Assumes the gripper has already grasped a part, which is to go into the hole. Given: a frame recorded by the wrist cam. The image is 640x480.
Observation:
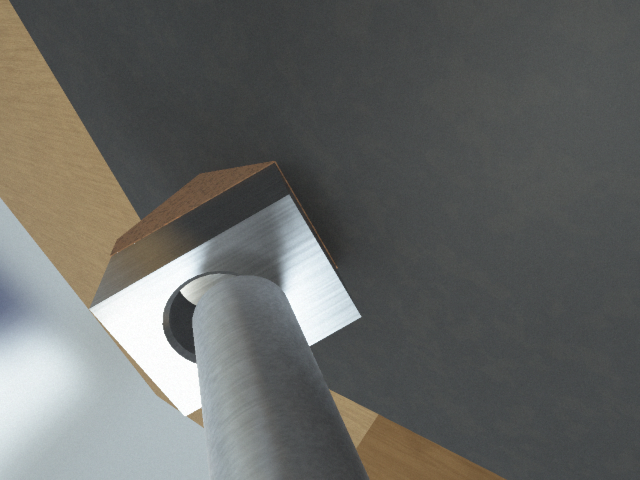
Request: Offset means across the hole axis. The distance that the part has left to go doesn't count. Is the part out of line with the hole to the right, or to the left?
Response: right

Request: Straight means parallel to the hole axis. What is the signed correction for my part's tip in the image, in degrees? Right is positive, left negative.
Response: 5°

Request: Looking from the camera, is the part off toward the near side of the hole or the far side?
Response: Near side

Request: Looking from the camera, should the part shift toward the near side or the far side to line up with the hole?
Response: Far side

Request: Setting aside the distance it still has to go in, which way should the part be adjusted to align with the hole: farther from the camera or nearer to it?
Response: Farther
